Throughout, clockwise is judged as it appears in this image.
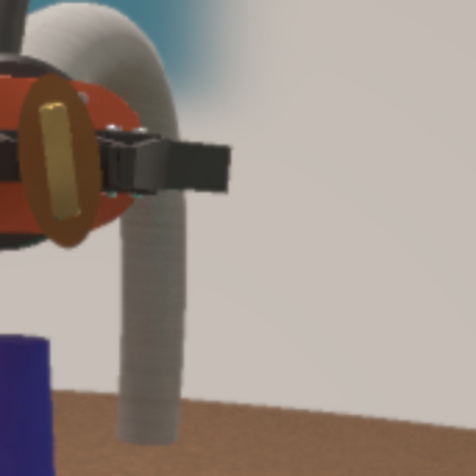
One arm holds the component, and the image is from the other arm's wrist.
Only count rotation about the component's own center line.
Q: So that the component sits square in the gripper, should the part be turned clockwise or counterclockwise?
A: clockwise

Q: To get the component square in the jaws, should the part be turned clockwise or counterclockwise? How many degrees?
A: clockwise, 10°
